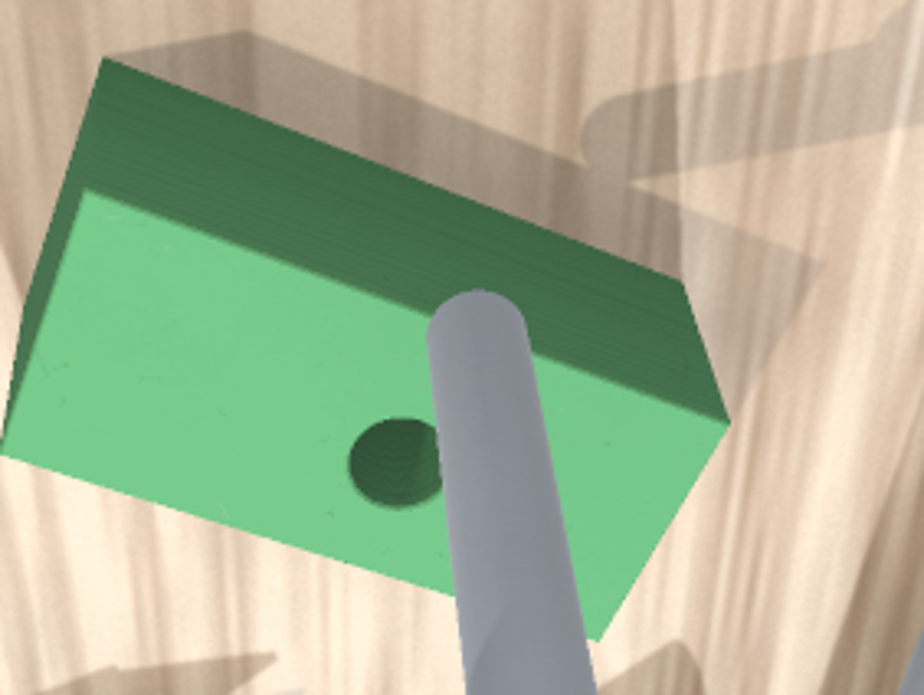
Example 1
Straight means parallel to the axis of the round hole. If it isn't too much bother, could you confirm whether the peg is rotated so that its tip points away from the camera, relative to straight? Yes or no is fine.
Yes
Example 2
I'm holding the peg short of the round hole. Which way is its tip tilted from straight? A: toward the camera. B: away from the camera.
B
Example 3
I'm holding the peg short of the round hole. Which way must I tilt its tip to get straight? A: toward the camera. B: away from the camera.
A
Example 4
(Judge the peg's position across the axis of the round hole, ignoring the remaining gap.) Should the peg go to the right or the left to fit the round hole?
It should go to the left.
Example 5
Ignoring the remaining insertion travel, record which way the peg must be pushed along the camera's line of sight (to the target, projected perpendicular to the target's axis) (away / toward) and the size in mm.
Away, 18.7 mm
